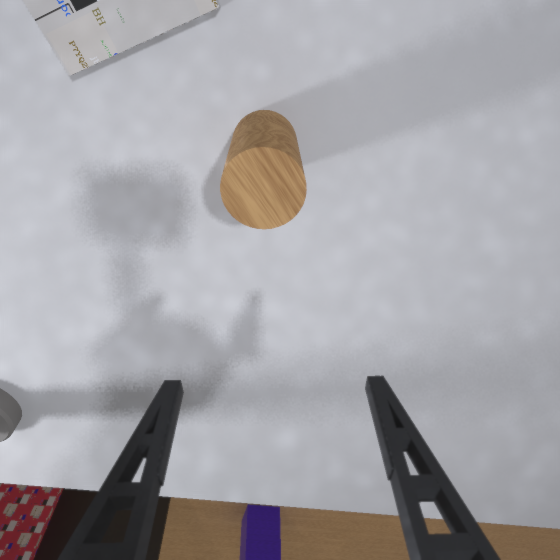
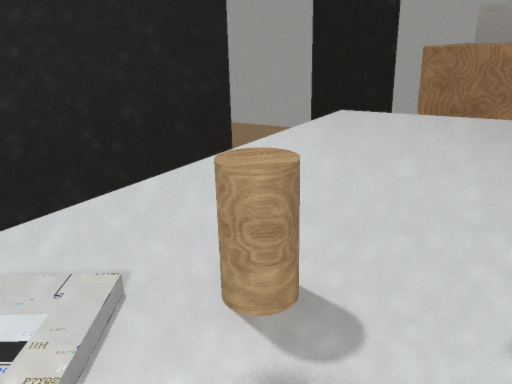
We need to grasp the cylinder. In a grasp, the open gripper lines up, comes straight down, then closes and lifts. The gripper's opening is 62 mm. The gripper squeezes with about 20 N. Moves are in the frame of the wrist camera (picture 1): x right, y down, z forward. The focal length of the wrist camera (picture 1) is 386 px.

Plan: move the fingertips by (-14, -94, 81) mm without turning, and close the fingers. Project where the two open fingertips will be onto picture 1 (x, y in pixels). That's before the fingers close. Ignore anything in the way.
(195, 174) and (308, 172)

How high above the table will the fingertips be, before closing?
56 mm

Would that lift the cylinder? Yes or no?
Yes
